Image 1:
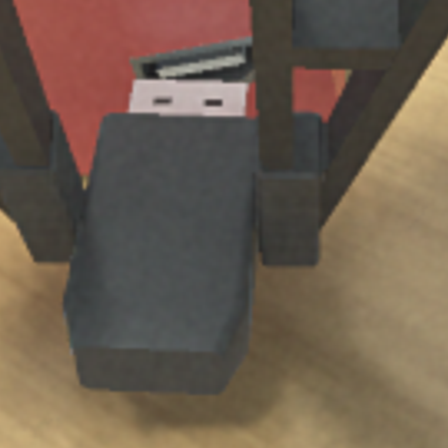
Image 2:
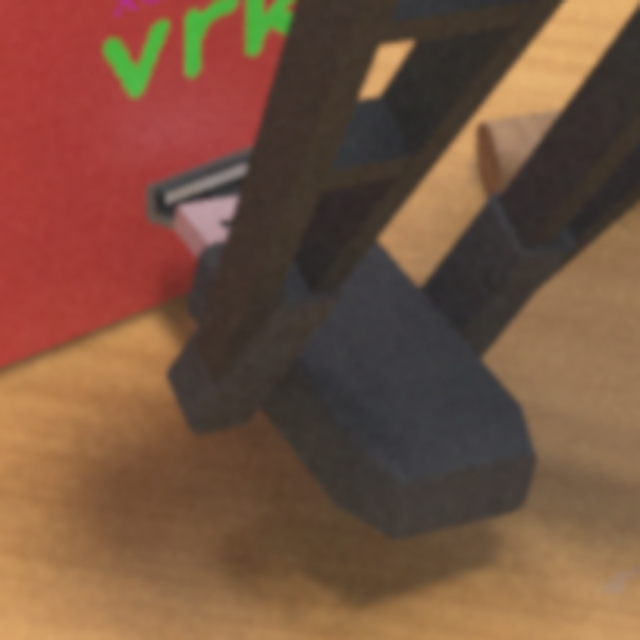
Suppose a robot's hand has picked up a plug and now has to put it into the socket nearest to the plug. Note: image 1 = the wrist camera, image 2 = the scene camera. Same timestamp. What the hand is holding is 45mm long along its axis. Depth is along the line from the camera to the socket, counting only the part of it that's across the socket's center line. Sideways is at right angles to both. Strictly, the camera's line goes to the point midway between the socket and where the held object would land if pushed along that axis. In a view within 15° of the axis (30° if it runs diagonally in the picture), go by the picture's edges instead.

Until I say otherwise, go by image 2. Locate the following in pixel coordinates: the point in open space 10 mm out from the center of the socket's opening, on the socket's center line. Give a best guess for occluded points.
(265, 241)
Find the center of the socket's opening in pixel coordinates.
(216, 185)
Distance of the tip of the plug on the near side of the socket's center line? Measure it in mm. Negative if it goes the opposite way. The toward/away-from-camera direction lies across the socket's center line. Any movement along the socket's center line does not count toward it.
0.5
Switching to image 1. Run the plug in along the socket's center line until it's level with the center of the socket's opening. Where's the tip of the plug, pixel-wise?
(194, 71)
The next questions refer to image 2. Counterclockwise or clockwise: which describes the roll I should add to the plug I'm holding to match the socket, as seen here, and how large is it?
Counterclockwise, 13°.
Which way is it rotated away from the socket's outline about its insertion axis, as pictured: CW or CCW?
CW
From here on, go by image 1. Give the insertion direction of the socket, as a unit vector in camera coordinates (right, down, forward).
[0.01, -0.81, 0.58]
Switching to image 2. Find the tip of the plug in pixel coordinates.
(232, 212)
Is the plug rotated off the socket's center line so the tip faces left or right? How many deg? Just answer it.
Right, 1°
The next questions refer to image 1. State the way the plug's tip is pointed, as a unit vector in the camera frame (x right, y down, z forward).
[0.05, -0.80, 0.59]
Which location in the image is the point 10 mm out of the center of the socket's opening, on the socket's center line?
(196, 122)
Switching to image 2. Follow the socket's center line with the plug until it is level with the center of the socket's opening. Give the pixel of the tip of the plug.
(210, 187)
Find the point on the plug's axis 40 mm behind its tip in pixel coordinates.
(433, 460)
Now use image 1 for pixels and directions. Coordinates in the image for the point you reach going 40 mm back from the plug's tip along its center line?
(155, 333)
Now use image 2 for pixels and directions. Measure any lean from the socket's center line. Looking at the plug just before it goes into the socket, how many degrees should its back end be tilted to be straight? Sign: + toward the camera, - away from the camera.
-2°
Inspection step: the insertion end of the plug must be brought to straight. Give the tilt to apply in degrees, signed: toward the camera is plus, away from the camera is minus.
2°
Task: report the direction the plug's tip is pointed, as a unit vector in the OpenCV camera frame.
[-0.49, -0.46, 0.74]
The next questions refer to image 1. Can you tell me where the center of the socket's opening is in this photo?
(200, 70)
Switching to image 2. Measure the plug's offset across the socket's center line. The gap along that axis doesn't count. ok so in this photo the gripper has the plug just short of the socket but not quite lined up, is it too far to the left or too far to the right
too far to the left
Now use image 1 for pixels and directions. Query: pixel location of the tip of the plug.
(192, 94)
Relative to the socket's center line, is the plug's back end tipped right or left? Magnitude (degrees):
Left, 2°
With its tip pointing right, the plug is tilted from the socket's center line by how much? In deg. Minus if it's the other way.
2
